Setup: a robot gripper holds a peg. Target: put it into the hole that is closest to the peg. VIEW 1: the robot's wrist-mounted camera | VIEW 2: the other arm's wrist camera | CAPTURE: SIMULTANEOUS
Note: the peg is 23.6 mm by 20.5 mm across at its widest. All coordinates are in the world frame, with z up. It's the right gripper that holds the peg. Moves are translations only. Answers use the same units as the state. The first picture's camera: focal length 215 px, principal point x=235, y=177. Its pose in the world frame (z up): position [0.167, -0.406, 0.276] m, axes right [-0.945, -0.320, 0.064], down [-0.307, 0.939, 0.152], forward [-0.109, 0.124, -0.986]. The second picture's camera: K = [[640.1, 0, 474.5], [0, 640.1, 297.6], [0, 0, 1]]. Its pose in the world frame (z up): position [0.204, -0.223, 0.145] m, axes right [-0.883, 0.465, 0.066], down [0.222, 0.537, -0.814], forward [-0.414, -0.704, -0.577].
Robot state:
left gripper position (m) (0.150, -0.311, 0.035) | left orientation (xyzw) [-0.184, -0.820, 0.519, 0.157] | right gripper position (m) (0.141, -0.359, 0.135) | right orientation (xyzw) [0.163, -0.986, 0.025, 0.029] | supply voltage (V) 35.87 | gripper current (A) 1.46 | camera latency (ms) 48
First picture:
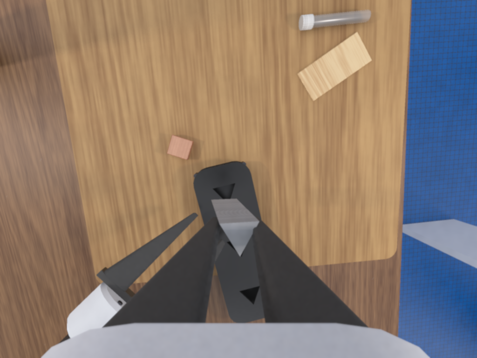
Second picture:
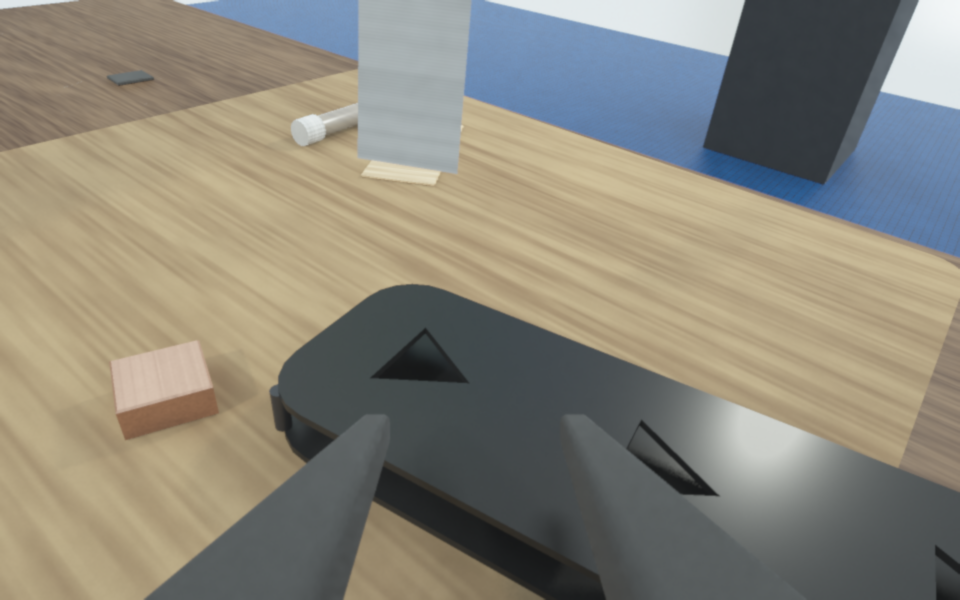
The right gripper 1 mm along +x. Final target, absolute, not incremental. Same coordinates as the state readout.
(0.142, -0.359, 0.135)
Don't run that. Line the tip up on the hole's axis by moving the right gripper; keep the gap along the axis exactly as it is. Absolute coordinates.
(0.138, -0.359, 0.135)
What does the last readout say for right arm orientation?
[0.163, -0.986, 0.025, 0.029]
